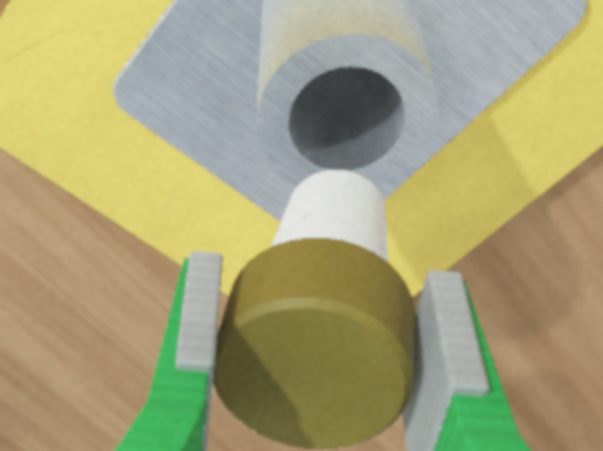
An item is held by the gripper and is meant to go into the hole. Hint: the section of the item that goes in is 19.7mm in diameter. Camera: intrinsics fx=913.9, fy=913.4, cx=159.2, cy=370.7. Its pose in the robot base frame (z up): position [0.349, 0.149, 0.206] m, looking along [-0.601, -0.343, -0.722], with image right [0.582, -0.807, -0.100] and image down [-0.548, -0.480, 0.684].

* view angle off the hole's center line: 28 degrees
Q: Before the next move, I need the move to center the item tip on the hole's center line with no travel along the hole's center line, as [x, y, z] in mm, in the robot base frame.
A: [8.0, 4.4, 0.0]
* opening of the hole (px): (346, 120)
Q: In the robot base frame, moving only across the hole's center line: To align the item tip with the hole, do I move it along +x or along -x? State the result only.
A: +x
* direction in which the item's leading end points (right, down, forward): [0.23, -0.65, 0.73]
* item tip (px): (336, 213)
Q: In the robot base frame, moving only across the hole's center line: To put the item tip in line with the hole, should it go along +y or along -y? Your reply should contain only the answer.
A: +y
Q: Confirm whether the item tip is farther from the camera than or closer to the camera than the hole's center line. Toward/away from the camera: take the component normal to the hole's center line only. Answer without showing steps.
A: farther
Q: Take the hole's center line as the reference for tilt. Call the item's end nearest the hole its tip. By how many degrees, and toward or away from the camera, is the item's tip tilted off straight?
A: 3 degrees, away from the camera.
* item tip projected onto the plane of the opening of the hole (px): (332, 165)
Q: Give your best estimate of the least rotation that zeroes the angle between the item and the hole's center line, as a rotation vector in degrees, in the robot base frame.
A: [7, 3, 0]
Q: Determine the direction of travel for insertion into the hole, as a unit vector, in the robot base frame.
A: [0.00, 0.00, -1.00]
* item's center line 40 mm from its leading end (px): (311, 361)
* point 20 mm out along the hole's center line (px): (351, 180)
